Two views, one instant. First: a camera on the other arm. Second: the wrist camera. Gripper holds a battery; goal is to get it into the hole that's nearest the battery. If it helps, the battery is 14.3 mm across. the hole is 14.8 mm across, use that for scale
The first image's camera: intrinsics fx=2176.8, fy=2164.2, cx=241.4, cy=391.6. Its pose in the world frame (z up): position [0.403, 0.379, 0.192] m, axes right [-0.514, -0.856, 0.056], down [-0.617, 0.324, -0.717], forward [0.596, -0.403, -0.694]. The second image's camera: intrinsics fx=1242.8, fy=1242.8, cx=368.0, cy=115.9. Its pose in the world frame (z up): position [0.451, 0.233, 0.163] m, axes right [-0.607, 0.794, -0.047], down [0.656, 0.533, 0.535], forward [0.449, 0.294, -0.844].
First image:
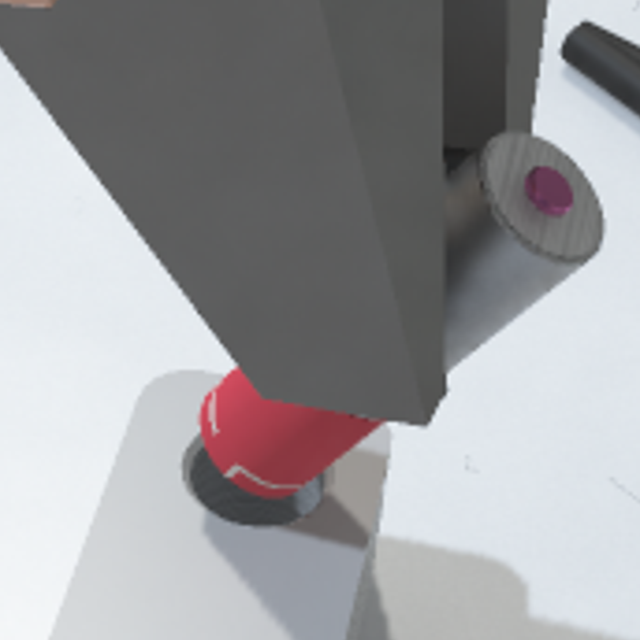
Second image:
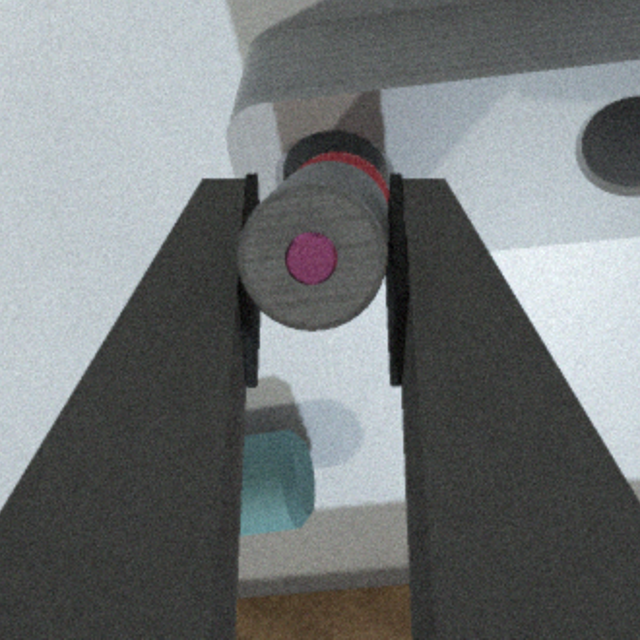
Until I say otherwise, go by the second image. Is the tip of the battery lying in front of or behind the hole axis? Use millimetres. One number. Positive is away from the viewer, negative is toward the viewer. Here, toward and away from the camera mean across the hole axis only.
0.3
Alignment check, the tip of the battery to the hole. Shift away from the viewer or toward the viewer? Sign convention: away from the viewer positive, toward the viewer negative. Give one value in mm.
-0.3
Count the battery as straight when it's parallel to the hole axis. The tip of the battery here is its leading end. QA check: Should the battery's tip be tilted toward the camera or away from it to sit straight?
The tip should be tilted 31° toward the camera.
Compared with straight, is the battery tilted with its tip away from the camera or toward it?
It's tilted with its tip away from the camera.
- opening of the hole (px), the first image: (258, 470)
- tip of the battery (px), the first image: (255, 439)
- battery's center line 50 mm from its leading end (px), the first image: (544, 194)
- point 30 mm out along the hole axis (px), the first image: (276, 262)
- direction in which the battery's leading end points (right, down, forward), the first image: [-0.52, 0.46, 0.72]
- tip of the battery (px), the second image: (337, 204)
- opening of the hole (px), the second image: (335, 178)
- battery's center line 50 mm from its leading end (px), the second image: (311, 257)
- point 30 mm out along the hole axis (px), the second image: (317, 325)
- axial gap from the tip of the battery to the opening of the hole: 5.4 mm
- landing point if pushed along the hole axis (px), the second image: (340, 181)
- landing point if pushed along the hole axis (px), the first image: (252, 474)
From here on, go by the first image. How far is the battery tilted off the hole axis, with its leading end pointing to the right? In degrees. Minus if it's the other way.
-29
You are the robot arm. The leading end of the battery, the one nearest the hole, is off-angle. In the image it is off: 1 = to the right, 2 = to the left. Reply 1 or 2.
2
